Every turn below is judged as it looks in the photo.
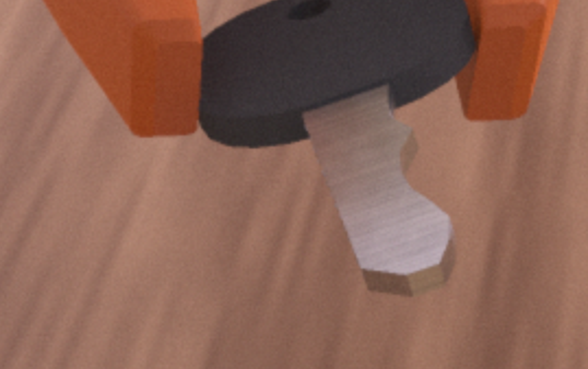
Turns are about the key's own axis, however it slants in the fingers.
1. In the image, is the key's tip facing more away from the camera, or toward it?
toward
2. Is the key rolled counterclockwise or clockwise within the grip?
counterclockwise
